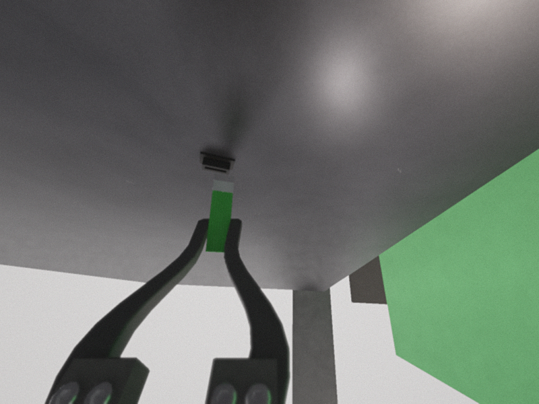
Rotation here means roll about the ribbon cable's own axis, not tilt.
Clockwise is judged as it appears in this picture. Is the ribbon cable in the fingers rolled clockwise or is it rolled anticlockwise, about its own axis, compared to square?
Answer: Clockwise
